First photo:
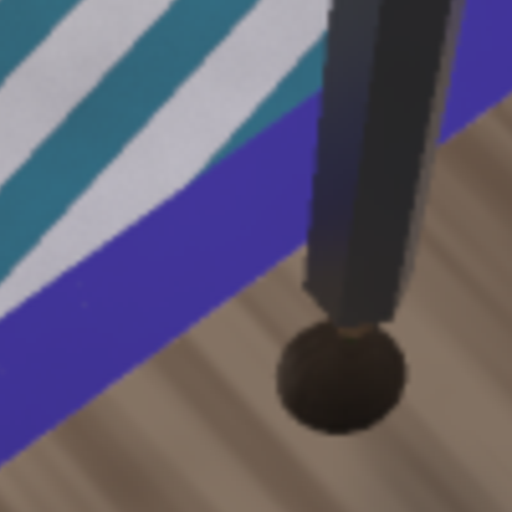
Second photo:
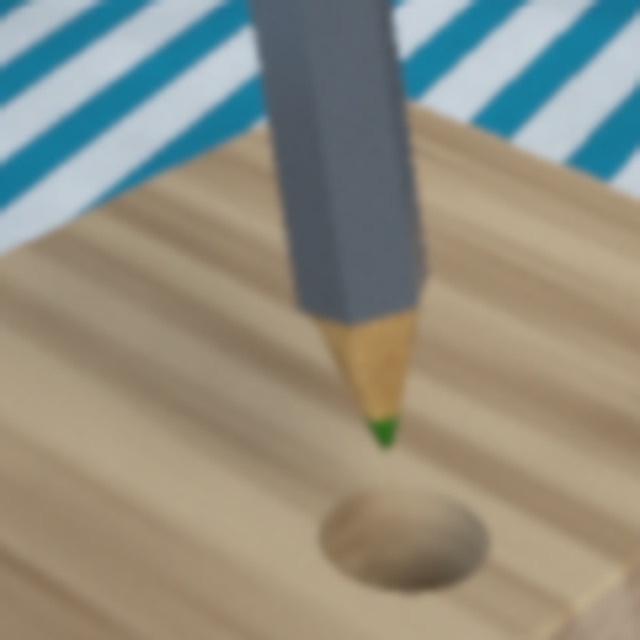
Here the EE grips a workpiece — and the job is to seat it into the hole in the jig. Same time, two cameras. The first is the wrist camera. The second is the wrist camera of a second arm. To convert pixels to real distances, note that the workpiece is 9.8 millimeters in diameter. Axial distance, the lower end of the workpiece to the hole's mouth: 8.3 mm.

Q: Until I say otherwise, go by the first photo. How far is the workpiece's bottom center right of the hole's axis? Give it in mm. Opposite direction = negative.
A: 1.6

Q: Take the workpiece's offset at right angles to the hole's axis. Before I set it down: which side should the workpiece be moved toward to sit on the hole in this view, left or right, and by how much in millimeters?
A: Left, 1.6 millimeters

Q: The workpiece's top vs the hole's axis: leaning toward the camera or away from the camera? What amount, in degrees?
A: toward, 7°

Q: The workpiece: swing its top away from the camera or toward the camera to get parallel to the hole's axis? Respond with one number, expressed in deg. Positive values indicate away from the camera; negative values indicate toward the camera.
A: 7

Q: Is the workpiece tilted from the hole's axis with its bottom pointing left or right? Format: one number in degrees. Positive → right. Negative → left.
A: -8

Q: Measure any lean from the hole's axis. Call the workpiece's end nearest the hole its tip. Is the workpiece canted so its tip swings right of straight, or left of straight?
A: Left
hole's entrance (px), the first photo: (340, 375)
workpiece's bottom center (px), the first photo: (349, 336)
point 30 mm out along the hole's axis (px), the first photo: (305, 216)
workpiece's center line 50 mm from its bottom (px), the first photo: (387, 79)
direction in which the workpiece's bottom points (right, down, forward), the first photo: [-0.14, 0.32, 0.94]
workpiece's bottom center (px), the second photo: (386, 446)
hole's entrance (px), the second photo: (404, 538)
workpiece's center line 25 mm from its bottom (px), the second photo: (340, 132)
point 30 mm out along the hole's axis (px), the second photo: (425, 184)
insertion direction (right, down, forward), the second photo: [-0.03, 0.86, 0.50]
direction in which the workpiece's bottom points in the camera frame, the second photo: [0.14, 0.89, 0.44]
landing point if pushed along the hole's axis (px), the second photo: (381, 538)
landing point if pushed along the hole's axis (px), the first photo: (358, 376)

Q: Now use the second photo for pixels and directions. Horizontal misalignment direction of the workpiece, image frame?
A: left

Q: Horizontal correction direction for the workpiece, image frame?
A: right
